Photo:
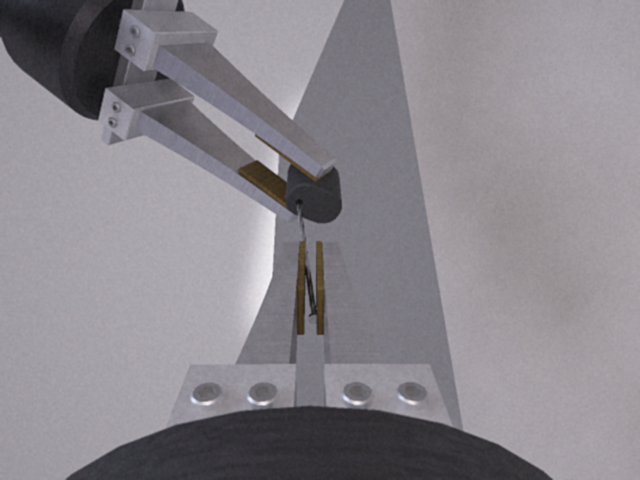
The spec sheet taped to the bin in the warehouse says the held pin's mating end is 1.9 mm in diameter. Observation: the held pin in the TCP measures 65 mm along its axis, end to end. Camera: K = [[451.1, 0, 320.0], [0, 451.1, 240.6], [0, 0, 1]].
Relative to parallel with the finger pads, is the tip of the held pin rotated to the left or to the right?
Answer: Left
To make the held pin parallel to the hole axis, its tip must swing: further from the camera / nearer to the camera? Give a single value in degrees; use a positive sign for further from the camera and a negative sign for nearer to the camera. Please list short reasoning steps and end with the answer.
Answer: Tip at [298, 203]
50 mm back along its center line: [309, 285]
If it were straight, that would be at [295, 286]
The difference has a component of 0.7 px nearer to the camera
At about 2.15 px/mm, that's 0.7 / 2.15 = 0.3 mm
Its tail end leans asin(0.3 / 50) = 0° that way
So: 0
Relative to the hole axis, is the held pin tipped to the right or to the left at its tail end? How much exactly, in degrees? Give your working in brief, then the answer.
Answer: Tip at [298, 203]
50 mm back along its center line: [309, 285]
If it were straight, that would be at [295, 286]
The difference has a component of 14.9 px to the right
At about 2.99 px/mm, that's 14.9 / 2.99 = 5.0 mm
Its tail end leans asin(5.0 / 50) = 6° that way, so its tip points to the left
So: Right, 6°
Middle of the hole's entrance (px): [299, 202]
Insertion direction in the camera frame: [-0.01, -0.62, 0.78]
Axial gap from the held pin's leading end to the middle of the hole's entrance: 2.1 mm
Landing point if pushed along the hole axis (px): [298, 200]
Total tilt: 6°
